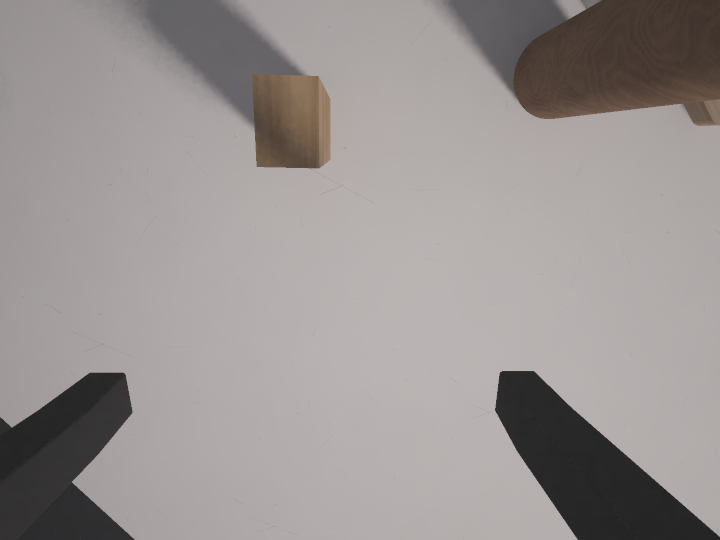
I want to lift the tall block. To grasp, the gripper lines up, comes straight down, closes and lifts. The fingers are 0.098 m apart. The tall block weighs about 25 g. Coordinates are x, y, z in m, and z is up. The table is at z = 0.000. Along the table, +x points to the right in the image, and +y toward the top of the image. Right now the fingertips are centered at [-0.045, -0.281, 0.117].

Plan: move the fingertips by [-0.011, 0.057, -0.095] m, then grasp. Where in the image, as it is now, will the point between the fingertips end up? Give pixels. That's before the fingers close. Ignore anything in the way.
[304, 158]

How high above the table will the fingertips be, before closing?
0.022 m

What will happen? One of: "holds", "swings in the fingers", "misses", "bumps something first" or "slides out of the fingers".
holds

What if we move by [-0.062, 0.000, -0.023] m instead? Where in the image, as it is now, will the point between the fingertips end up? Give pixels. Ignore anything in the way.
[125, 352]

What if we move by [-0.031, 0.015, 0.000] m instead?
[188, 343]

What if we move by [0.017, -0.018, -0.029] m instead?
[372, 389]

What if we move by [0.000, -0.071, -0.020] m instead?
[326, 528]
